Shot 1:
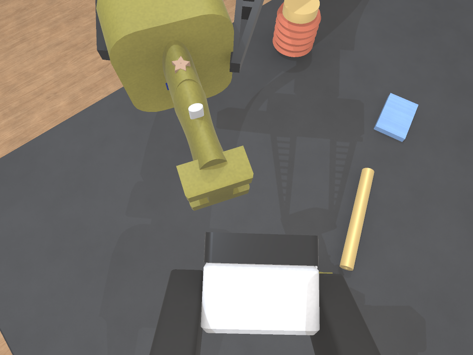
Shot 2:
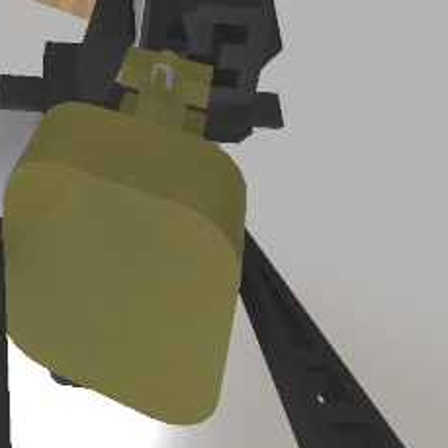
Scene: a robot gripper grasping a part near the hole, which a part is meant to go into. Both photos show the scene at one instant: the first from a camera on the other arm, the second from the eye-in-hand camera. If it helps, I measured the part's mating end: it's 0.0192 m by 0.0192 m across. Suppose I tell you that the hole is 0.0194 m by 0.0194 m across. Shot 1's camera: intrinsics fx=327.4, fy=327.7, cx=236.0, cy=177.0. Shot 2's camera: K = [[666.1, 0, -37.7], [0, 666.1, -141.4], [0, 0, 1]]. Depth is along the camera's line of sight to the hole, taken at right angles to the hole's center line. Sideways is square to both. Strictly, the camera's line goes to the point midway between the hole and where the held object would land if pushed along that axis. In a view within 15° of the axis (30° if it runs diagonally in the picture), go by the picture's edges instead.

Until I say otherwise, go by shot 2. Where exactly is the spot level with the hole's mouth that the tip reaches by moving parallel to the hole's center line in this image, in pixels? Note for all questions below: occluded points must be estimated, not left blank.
[158, 59]
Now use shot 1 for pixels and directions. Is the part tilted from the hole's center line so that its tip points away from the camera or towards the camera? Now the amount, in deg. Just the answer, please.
Towards, 5°
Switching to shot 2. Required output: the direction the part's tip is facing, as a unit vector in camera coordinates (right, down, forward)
[0.43, -0.24, 0.87]
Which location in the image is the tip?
[166, 88]
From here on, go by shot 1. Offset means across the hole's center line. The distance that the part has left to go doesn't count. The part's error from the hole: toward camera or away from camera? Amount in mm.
Toward camera, 3.0 mm.
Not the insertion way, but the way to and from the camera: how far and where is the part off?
3.0 mm too close to the camera
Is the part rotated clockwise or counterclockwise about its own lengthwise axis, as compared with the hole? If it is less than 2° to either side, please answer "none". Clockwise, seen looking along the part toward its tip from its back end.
none
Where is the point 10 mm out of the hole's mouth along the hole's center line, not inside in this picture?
[257, 200]
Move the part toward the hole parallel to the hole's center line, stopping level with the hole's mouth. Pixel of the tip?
[219, 233]
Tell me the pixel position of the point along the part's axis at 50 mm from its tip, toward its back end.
[174, 56]
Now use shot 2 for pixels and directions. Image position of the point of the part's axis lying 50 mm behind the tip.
[121, 243]
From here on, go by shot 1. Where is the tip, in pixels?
[221, 195]
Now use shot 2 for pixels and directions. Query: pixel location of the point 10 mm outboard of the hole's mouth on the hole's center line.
[214, 81]
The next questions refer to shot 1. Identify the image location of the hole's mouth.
[257, 234]
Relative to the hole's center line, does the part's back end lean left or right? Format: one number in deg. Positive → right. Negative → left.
-21
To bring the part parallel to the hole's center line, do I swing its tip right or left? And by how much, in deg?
Left, 21°
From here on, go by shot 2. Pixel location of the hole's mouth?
[203, 54]
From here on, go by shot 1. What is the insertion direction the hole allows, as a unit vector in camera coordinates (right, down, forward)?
[-0.03, 0.98, -0.18]
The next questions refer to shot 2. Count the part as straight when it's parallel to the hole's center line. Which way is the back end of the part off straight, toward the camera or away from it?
Toward the camera, by 13°.
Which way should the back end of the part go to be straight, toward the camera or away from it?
Away from the camera, by 13°.
